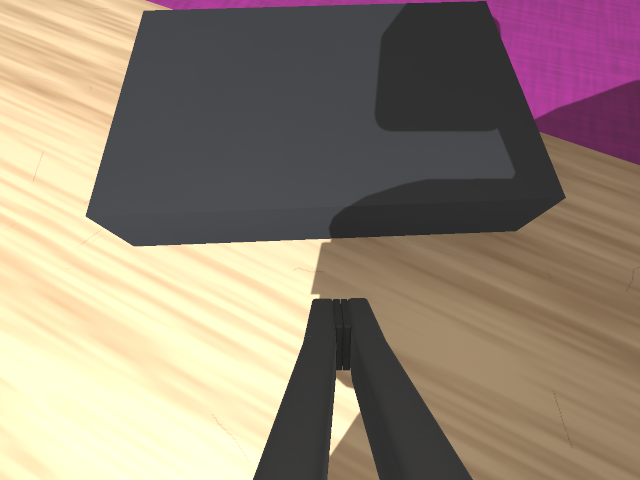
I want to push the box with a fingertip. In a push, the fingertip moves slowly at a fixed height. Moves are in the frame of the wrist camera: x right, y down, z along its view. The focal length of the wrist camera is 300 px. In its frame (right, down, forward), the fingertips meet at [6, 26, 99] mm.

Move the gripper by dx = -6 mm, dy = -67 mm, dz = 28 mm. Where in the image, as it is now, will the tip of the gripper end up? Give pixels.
[320, 142]

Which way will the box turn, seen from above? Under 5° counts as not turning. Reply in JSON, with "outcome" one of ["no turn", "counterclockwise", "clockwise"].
{"outcome": "no turn"}
